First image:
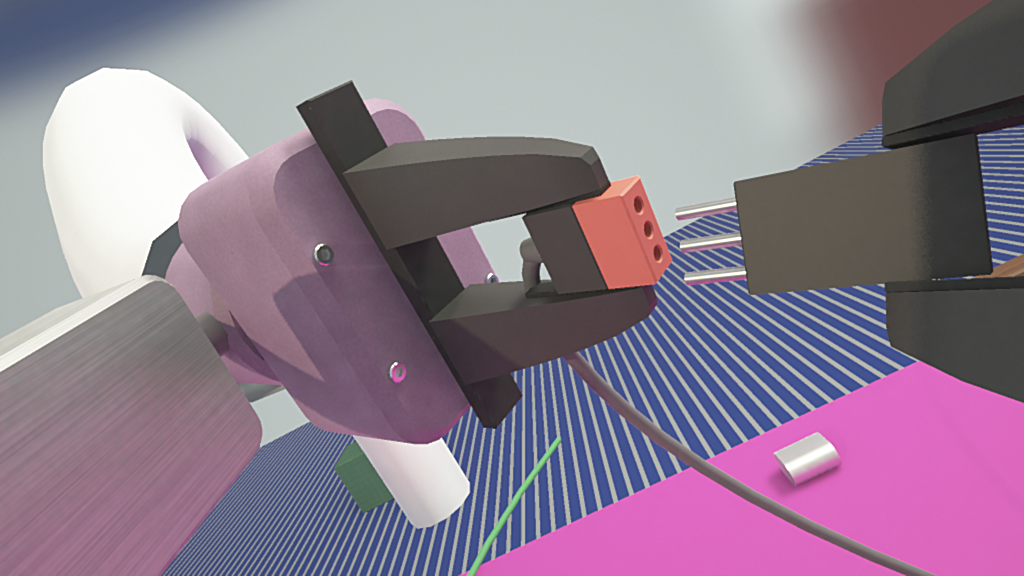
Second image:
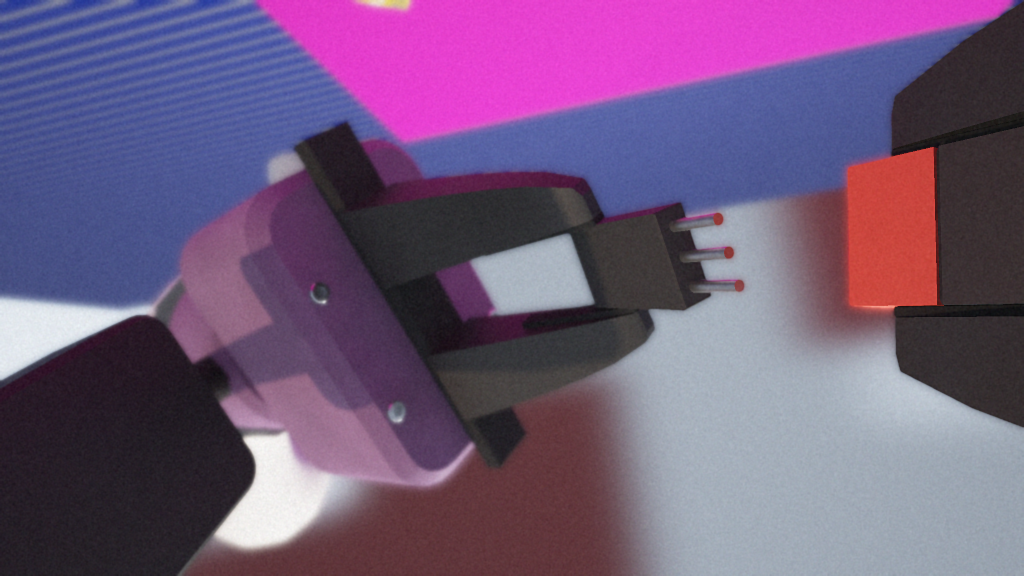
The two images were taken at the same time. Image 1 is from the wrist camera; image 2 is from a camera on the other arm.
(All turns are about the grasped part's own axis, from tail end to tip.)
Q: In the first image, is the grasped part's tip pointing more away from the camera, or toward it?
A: away
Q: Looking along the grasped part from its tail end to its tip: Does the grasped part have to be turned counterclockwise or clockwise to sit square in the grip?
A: clockwise
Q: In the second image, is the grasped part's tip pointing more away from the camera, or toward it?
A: toward
